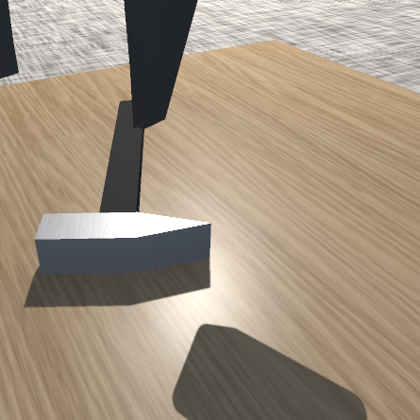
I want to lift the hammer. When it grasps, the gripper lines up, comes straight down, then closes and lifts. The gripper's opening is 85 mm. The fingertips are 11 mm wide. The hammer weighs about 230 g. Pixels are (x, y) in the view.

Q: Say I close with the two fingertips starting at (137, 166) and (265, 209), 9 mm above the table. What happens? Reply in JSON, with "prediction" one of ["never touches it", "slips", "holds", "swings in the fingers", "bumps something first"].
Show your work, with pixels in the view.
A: Way in: a finger hits the hammer at (140, 153).
Answer: {"prediction": "bumps something first"}
